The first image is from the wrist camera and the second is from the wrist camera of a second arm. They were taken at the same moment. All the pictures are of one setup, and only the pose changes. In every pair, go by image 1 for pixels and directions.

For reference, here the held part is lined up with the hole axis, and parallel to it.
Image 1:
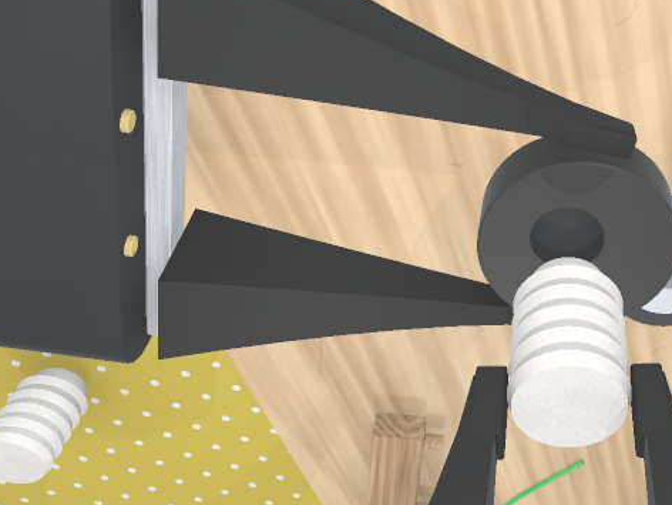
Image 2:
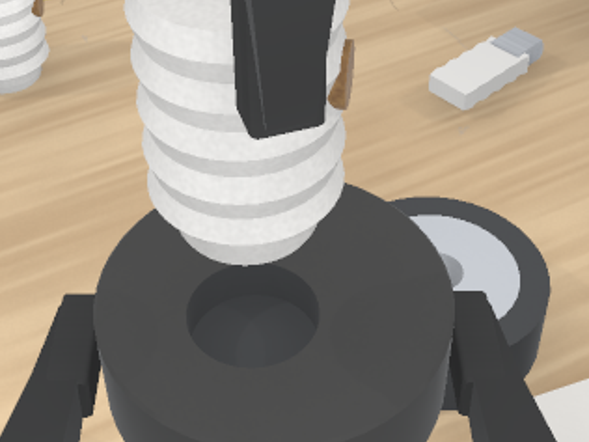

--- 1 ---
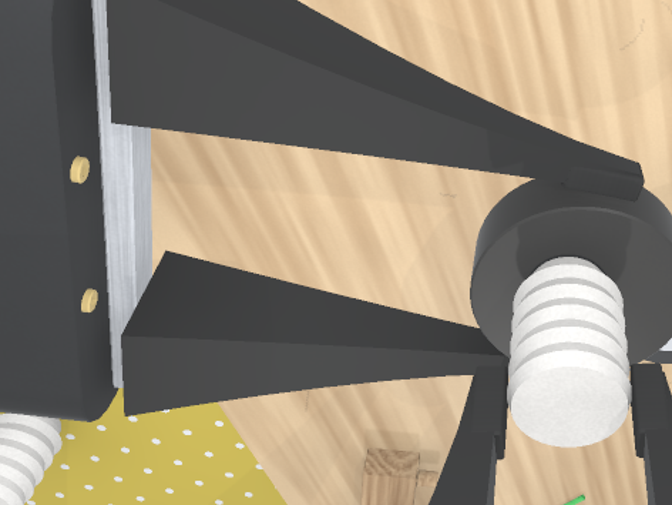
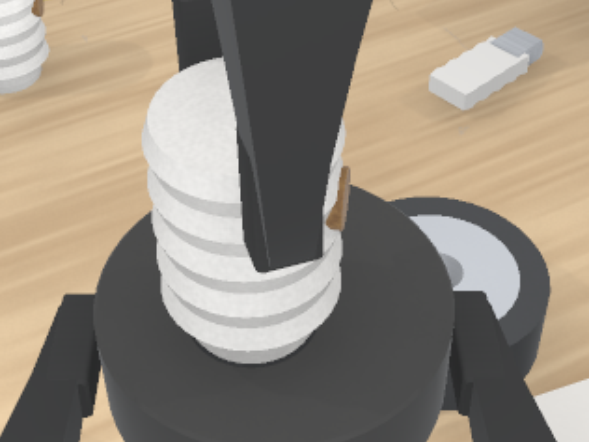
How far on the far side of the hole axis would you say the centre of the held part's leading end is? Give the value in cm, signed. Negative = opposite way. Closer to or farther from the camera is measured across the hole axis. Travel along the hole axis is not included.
0.00
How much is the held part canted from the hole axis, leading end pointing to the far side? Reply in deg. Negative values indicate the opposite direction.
0
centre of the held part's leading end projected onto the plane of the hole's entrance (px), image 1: (567, 286)
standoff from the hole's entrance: 0.02 cm
